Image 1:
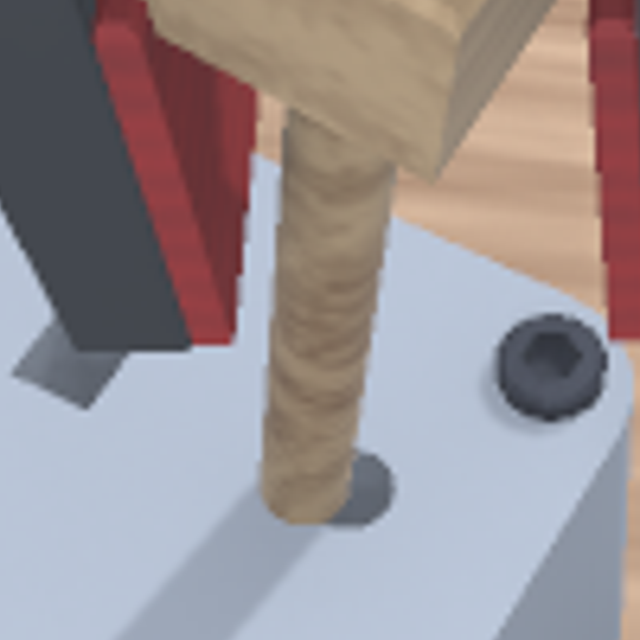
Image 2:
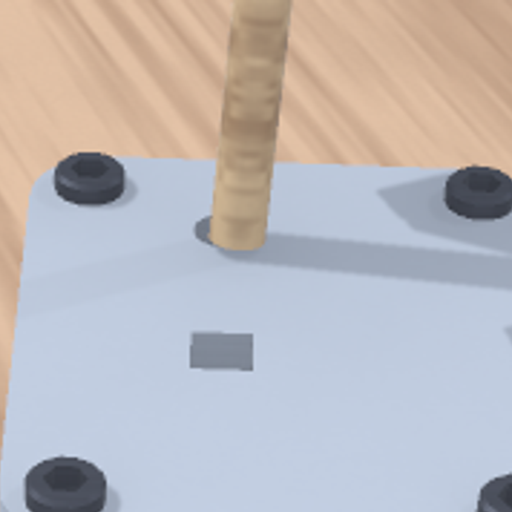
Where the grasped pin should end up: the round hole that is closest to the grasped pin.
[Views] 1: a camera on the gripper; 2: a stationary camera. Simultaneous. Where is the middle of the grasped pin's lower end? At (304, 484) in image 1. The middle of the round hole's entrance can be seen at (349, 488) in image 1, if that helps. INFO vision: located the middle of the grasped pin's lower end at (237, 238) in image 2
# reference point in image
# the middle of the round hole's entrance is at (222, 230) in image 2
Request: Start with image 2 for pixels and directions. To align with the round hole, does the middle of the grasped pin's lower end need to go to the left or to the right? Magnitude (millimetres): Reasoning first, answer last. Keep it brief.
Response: Tip at (237, 238), round hole at (222, 230)
Gap along the axis ≈ 0.6 mm
Pushed straight in, it lands at (236, 244)
Its miss has a component of 14.6 px to the right
Scale that way ≈ 11.0 px/mm
Offset = 14.6 / 11.0 = 1.3 mm
Answer: 1.3 mm left
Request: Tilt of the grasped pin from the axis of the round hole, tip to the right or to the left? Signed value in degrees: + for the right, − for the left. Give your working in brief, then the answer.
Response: Tip at (237, 238)
20 mm back along its center line: (260, 23)
If it were straight, that would be at (249, 39)
The difference has a component of 9.6 px to the right
At about 11.66 px/mm, that's 9.6 / 11.66 = 0.8 mm
Its back end leans asin(0.8 / 20) = 2° that way, so its tip points to the left
Answer: -2
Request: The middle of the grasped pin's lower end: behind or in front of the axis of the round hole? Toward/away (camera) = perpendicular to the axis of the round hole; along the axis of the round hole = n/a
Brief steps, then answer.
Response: Image 2: tip at (237, 238), round hole at (222, 230)
Image 1: tip at (304, 484), round hole at (349, 488)
Let g be the gap along the axis, d the offset away from image 2's camera, and s the offset to the right in image 2
s ≈ 1.3 mm
In image 2 it looks -0.6 mm out along the axis: 0.84 g + 0.54 d = -0.6
In image 1 it looks 0.6 mm out along the axis: 0.5 g - 0.55 d - 0.67 s = 0.6
Solving: g = 0.6 mm, d = -2.1 mm
Answer: In front
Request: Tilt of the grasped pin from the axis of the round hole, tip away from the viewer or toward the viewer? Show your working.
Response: If it were straight, the grasped pin would be seen about 57° from end-on
It's seen about 67° from end-on
Its back end leans 67 - 57 = 10° away from the viewer, so its tip points toward the viewer
Answer: Toward
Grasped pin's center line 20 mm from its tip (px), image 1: (320, 334)
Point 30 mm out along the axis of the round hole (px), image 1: (304, 178)
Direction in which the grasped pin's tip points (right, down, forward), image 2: [-0.07, 0.84, 0.54]
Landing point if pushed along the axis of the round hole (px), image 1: (305, 490)
